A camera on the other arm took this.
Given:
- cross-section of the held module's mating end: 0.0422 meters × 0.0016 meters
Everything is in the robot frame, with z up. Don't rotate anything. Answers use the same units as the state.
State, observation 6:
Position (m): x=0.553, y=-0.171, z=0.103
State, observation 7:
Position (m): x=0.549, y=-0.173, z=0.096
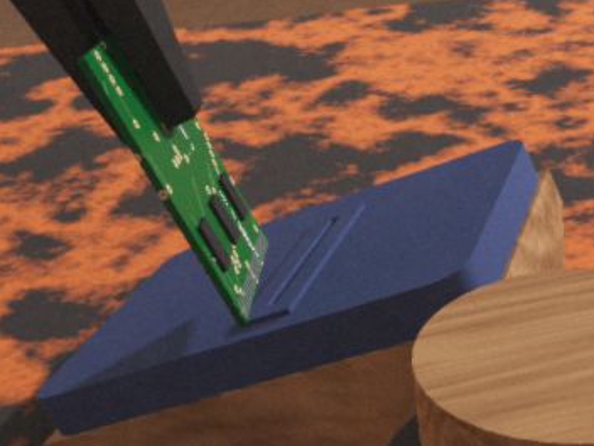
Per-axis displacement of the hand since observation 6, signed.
x=-0.004, y=-0.002, z=-0.007
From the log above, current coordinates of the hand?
x=0.549, y=-0.173, z=0.096
